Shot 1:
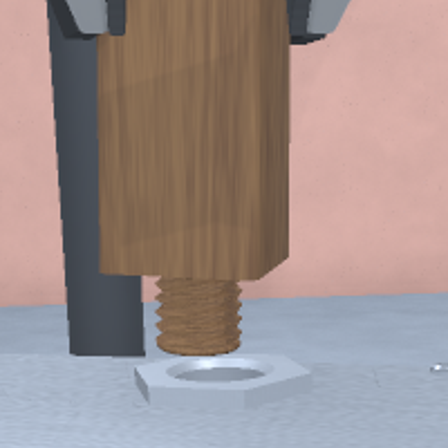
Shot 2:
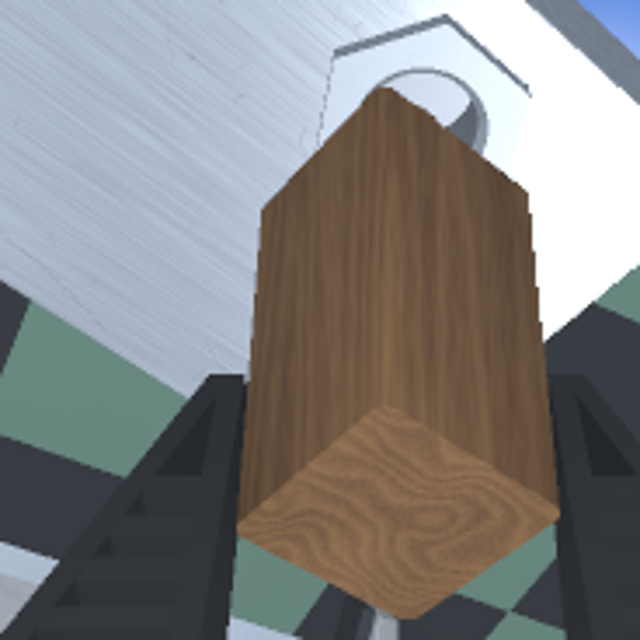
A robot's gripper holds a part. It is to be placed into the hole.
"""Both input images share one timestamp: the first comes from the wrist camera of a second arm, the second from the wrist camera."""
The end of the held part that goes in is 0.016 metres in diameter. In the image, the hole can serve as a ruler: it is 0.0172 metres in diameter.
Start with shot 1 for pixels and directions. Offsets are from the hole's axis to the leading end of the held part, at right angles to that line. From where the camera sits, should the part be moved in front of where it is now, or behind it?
behind
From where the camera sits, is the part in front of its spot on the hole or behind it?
in front
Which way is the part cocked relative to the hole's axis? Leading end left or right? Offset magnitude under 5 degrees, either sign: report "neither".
neither
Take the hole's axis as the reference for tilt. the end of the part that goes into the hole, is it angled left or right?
left
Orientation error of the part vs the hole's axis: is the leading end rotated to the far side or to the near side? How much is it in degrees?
Far side, 4 degrees
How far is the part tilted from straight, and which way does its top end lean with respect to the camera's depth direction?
4 degrees, top end toward the camera
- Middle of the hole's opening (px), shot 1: [220, 369]
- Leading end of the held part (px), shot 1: [198, 346]
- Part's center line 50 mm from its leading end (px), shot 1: [198, 57]
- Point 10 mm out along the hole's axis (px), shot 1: [218, 316]
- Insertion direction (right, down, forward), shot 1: [0.04, 0.98, 0.20]
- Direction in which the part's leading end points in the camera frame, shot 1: [0.01, 0.96, 0.26]
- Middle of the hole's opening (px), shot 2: [421, 130]
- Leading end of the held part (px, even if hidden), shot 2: [394, 144]
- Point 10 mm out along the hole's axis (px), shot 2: [422, 164]
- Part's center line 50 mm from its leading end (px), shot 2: [396, 378]
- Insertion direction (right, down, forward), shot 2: [0.00, -0.66, 0.75]
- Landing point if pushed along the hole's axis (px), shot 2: [394, 128]
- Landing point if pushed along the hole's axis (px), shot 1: [199, 371]
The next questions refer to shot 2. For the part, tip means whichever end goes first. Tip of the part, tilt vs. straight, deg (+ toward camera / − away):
4°
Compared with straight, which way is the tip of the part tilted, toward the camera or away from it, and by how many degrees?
Toward the camera, 4°
